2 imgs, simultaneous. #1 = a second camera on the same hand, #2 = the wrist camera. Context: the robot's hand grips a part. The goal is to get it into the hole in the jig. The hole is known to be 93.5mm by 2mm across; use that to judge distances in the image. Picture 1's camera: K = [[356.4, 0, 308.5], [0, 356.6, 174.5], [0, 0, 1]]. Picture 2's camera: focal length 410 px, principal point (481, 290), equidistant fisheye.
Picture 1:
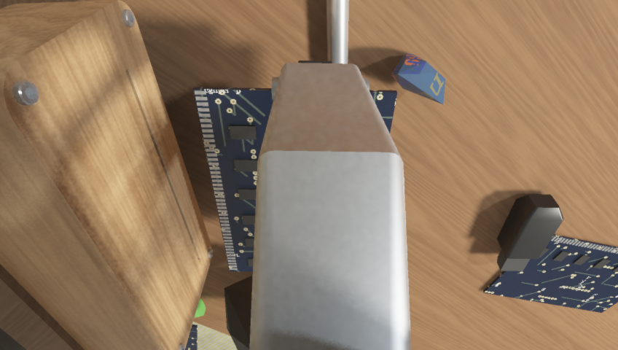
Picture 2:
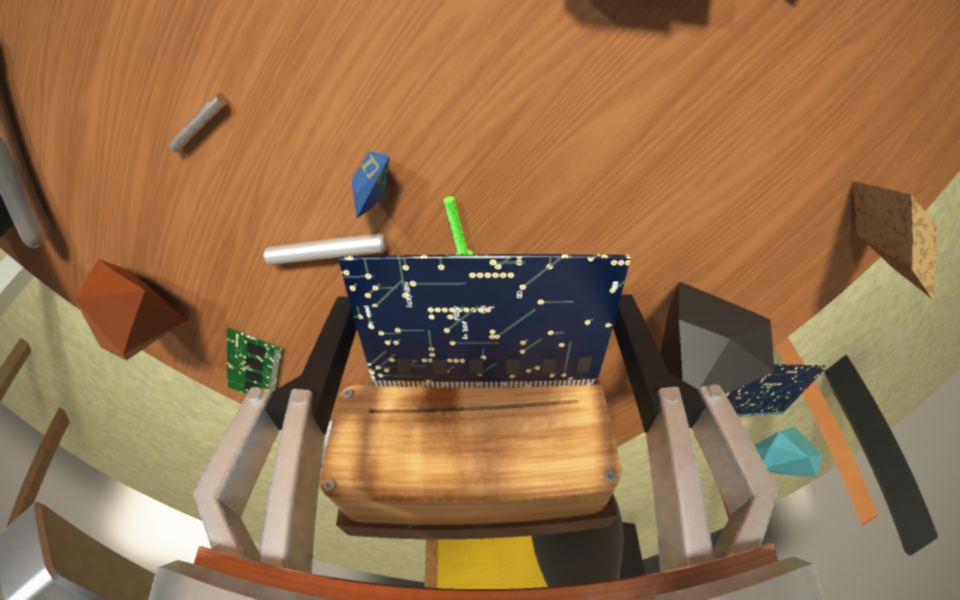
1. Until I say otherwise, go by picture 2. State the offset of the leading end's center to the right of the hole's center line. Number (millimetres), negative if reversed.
6.5

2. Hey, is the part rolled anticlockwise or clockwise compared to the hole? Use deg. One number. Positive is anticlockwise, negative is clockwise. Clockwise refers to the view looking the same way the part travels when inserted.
-1

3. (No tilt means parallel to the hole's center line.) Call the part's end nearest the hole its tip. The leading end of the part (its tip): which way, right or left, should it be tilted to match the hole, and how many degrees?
Right, 3°

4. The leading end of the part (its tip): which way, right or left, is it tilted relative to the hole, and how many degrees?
Left, 3°

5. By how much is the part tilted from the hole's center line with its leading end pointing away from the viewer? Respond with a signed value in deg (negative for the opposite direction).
-2

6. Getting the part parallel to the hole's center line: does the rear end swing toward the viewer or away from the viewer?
toward
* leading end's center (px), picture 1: (215, 197)
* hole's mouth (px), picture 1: (172, 185)
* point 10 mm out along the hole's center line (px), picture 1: (197, 185)
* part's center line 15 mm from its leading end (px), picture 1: (253, 198)
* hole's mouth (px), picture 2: (472, 407)
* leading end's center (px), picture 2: (485, 386)
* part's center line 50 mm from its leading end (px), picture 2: (484, 291)
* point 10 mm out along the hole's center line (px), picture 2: (470, 394)
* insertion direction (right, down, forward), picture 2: [0.06, 0.76, 0.65]
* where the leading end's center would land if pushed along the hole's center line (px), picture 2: (487, 406)
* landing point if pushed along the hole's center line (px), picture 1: (177, 198)

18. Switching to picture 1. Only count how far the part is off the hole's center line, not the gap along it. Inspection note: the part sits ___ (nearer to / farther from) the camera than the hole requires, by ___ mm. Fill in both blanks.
Farther from, 4.5 mm
